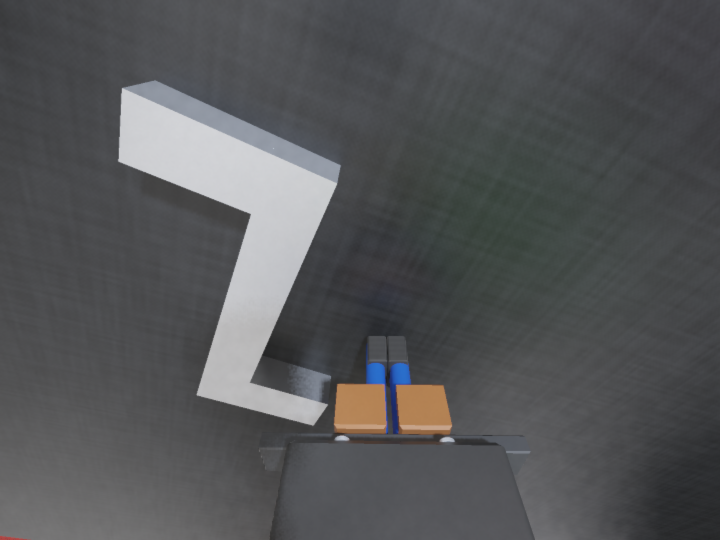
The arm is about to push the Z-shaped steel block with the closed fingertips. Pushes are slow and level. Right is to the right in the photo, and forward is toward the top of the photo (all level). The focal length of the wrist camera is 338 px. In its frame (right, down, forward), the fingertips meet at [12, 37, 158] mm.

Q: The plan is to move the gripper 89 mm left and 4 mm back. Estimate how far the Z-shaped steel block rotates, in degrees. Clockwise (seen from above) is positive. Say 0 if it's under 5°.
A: 26

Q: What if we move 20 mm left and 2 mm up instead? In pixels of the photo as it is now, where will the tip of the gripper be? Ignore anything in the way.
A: [343, 352]
